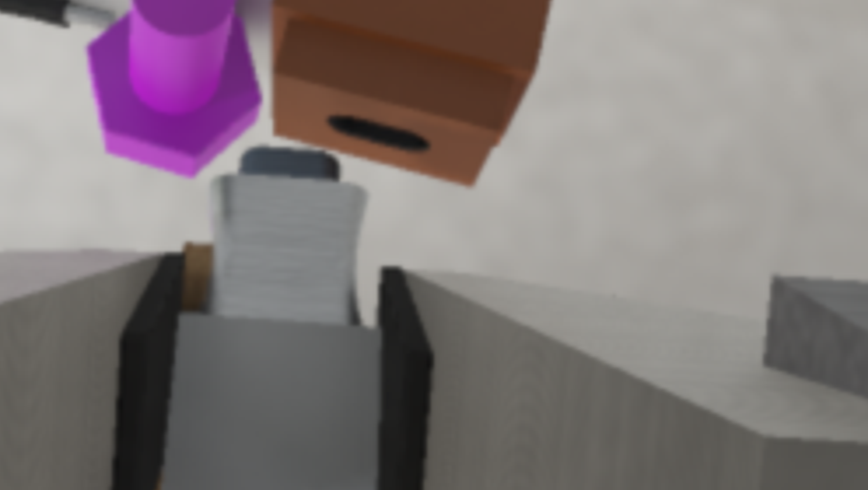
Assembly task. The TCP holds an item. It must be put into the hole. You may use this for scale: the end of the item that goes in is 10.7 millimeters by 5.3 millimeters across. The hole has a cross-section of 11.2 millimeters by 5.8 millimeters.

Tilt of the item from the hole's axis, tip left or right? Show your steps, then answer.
Tip at (290, 159)
30 mm back along its center line: (271, 443)
If it were straight, that would be at (207, 442)
The difference has a component of 61.5 px right
At about 10.55 px/mm, that's 61.5 / 10.55 = 5.8 mm
Its rear end leans asin(5.8 / 30) = 11° that way, so its tip points left
So: Left
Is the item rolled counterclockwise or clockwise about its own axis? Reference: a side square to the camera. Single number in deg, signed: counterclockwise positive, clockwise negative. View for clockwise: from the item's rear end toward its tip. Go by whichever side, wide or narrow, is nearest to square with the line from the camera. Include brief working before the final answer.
Across its tip, its midline runs from (243, 155) to (337, 163)
Square to the camera, that would run from (243, 156) to (337, 162)
So it's rolled about 1° clockwise
So: -1
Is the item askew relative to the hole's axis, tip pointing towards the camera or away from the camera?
Away
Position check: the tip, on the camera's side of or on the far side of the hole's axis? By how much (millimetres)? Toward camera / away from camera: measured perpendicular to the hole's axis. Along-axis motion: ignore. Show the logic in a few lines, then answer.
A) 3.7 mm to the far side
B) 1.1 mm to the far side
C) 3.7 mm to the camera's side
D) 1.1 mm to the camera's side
Tip at (290, 159), hole at (378, 133)
Gap along the axis ≈ 6.8 mm
Pushed straight in, it lands at (307, 101)
Its miss has a component of 12.1 px towards the camera
Scale that way ≈ 3.26 px/mm
Offset = 12.1 / 3.26 = 3.7 mm
So: C
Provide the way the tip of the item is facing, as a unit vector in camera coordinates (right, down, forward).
[0.05, -0.85, 0.52]
